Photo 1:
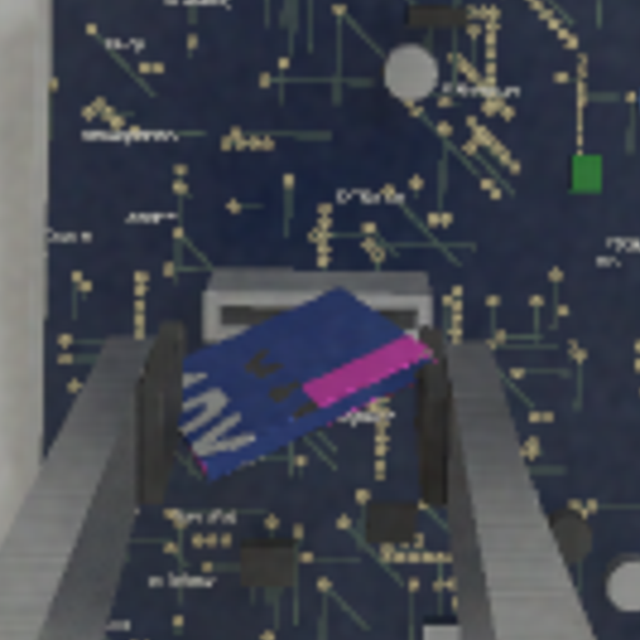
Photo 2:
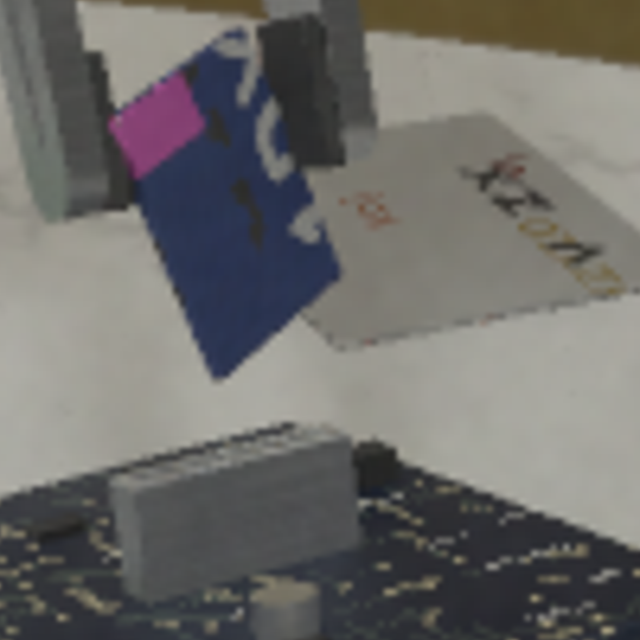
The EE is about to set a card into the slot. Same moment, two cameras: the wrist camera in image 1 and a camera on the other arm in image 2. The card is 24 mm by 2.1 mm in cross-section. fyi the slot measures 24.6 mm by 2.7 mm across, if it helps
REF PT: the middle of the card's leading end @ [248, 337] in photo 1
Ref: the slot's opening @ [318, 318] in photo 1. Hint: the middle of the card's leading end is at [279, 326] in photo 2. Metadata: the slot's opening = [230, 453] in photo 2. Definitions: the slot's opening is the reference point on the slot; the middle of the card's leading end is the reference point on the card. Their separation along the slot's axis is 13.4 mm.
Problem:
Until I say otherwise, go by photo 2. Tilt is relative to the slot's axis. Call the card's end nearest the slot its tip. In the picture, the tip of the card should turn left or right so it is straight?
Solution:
left
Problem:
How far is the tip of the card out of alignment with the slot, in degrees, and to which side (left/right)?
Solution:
14.2 degrees, right
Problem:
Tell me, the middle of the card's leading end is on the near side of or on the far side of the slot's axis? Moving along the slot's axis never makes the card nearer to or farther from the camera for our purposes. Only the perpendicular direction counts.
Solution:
Far side
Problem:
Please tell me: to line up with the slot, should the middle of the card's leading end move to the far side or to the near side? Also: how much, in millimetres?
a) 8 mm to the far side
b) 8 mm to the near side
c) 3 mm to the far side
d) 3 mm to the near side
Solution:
d
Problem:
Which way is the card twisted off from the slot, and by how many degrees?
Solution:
Counterclockwise, 21.6°
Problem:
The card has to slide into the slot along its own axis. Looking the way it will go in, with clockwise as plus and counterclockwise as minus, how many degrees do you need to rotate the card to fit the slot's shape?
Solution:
+21.6°
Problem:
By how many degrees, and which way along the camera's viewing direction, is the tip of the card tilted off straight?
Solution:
8.6° away from the camera
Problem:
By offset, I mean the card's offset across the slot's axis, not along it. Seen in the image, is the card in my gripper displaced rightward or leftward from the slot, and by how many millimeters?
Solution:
Rightward, 7 mm
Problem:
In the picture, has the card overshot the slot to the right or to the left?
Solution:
It has overshot to the right.
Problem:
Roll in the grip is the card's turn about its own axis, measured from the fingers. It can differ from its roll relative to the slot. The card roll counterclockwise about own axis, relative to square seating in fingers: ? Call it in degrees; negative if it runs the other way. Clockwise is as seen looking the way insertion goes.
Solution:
21.7
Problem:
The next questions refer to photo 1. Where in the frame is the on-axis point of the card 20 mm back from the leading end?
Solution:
[292, 382]
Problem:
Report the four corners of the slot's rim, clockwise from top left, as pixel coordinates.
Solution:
[218, 306], [417, 309], [417, 330], [218, 328]
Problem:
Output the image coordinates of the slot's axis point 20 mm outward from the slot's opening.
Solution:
[314, 362]
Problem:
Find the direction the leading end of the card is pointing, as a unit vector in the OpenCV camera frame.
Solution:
[-0.35, -0.02, 0.94]
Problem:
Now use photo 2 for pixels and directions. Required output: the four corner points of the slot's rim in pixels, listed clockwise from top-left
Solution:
[128, 476], [317, 427], [329, 431], [139, 480]
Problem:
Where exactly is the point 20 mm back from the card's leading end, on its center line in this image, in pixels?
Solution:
[214, 169]
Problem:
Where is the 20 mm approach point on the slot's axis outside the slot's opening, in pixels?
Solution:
[208, 282]
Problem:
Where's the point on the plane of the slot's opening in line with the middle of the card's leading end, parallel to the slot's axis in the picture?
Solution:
[293, 440]
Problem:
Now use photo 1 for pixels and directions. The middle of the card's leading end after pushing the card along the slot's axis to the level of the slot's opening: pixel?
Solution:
[256, 309]
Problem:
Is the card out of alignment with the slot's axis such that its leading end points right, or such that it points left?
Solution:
Left
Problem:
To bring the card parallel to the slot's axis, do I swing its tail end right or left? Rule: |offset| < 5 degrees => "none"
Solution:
Left
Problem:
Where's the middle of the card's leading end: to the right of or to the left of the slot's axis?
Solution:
Left
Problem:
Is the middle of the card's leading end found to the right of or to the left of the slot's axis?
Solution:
Left
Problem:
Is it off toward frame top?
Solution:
Yes
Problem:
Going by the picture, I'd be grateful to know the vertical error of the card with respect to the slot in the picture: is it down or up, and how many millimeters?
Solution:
Up, 1 mm
